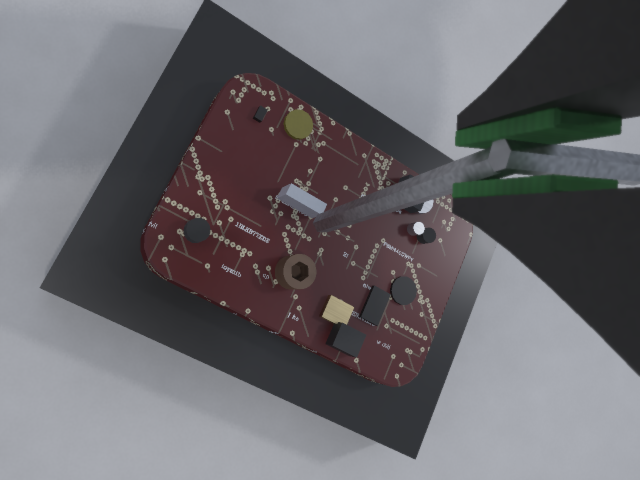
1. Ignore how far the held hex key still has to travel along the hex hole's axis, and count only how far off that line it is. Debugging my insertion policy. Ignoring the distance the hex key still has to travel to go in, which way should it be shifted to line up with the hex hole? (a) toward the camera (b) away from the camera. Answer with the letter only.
a
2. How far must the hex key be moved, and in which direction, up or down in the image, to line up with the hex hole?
10.3 mm down
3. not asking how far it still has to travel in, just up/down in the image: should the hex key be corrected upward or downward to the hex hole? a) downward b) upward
a
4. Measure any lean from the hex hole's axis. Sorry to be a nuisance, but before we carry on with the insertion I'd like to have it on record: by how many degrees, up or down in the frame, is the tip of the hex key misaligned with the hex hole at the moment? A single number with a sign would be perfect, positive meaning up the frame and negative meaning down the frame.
-2°
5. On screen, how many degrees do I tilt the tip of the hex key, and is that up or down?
2°, up
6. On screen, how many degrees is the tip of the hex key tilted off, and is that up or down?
2°, down
